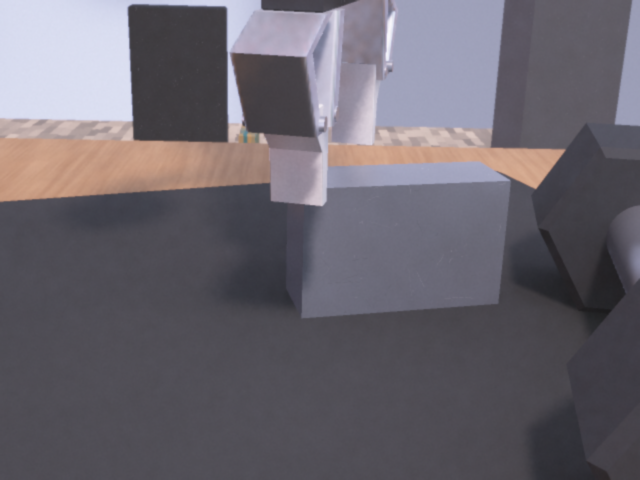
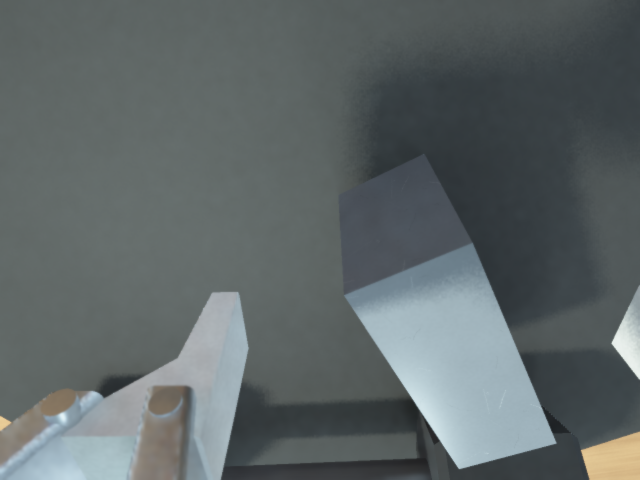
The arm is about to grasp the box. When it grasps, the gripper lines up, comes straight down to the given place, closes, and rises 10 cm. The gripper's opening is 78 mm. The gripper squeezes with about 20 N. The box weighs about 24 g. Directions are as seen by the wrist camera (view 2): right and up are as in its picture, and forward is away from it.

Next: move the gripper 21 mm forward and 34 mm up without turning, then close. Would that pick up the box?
No
